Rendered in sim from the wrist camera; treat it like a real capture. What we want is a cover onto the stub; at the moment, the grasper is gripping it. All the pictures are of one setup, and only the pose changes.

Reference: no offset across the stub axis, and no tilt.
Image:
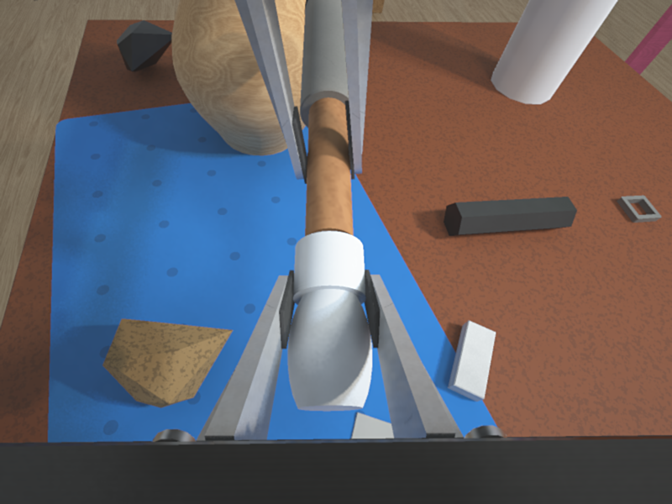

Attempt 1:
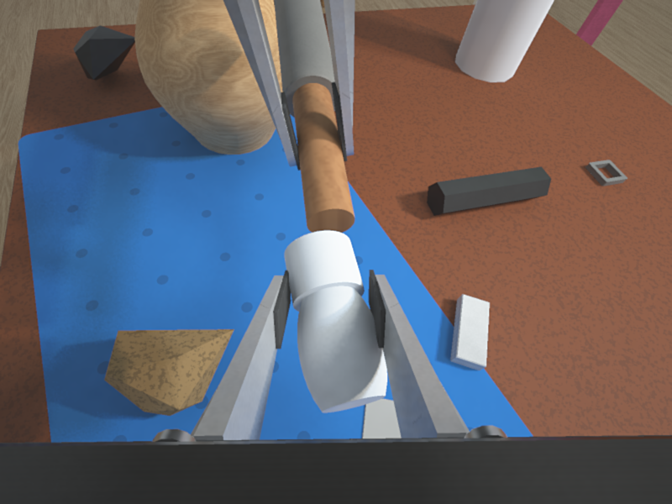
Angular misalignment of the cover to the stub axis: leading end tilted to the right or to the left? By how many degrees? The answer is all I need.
Left, 5°
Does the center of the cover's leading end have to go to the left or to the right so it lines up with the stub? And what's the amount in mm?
Right, 5.6 mm
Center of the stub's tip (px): [330, 223]
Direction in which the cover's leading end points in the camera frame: [-0.22, -0.84, 0.50]
